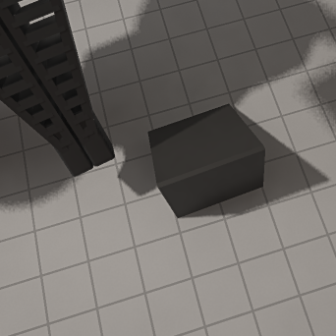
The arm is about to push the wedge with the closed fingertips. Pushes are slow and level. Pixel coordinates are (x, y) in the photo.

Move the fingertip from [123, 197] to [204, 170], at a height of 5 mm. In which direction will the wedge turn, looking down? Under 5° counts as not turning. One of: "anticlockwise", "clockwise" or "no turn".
no turn

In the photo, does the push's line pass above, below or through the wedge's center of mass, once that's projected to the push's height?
Through it

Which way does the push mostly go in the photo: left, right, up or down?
right
